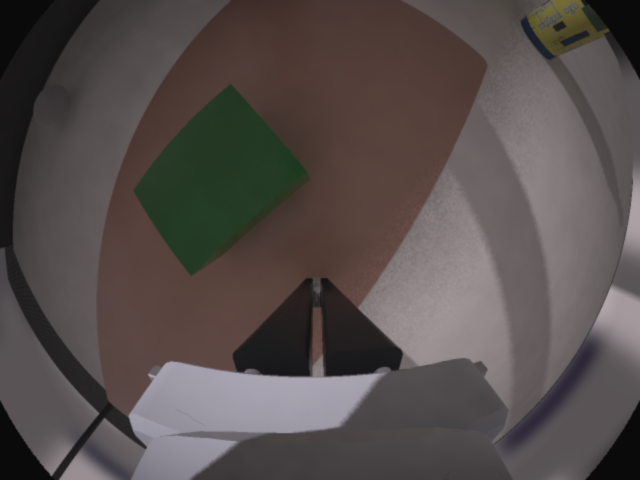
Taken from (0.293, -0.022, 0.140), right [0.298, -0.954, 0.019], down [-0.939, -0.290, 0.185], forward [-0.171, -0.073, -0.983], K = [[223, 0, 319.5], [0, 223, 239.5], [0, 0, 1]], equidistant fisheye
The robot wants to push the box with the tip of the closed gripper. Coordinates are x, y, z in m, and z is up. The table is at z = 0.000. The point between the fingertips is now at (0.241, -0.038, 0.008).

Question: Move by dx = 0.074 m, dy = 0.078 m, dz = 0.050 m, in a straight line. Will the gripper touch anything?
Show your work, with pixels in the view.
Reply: Path of the gripper's tip: (316, 285) to (191, 111)
Height above the table: 0.008 m to 0.058 m
After 0.049 m, a finger hits the box at (248, 220).
Answer: Yes.
